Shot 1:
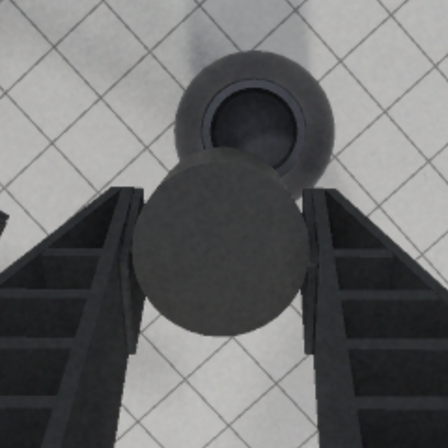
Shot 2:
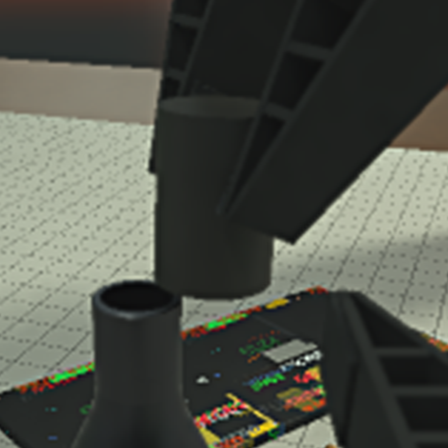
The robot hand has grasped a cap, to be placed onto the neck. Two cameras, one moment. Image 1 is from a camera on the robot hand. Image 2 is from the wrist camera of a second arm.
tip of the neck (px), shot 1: (253, 131)
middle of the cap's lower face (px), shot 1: (223, 216)
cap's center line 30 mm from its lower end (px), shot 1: (221, 250)
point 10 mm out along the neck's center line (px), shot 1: (253, 131)
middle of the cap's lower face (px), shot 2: (212, 279)
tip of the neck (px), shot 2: (136, 296)
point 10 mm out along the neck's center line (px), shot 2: (135, 244)
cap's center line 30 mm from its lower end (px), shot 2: (220, 110)
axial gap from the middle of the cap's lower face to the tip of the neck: 2.6 mm
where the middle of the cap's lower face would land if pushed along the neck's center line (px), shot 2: (211, 292)
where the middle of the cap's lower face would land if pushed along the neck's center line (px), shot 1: (223, 215)

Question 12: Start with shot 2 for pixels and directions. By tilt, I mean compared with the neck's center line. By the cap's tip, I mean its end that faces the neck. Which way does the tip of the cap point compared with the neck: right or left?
Left

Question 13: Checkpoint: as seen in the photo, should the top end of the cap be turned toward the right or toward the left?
left

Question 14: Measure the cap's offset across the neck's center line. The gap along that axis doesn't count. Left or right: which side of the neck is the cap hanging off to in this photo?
right

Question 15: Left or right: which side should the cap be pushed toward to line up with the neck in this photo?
left

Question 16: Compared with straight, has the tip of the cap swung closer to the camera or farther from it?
closer

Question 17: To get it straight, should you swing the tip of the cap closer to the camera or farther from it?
farther

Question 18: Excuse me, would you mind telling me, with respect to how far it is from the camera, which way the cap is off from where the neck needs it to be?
Too far from the camera

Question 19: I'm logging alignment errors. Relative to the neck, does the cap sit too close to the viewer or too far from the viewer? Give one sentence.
It sits too far from the viewer.
